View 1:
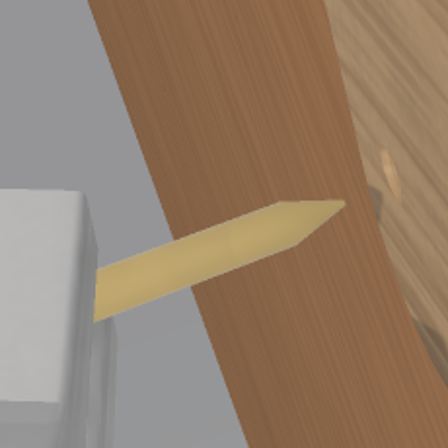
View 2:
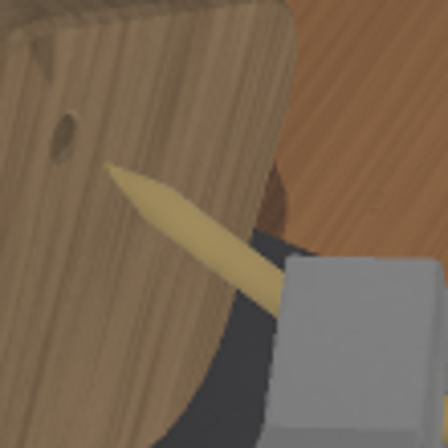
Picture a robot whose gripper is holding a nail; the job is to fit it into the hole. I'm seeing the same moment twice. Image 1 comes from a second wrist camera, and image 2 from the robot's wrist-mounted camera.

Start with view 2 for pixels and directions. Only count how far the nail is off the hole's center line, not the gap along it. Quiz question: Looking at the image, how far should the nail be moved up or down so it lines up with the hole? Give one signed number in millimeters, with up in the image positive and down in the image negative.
+0.7 mm
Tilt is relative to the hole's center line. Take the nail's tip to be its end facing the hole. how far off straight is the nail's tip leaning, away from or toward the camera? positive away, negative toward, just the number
-16°
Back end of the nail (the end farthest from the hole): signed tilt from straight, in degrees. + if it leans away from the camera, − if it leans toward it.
16°
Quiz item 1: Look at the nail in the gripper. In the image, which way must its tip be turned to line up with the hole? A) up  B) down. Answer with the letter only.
B
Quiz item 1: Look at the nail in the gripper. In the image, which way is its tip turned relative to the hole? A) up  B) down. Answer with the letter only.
A
